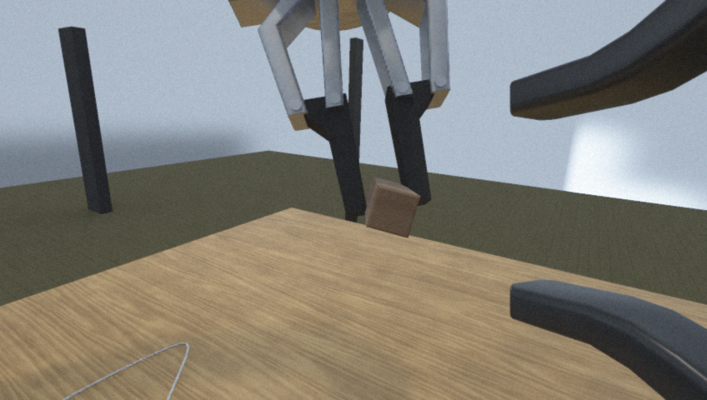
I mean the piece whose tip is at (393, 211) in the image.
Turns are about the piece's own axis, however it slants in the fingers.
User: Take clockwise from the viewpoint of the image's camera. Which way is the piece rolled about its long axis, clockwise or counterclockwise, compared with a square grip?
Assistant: clockwise
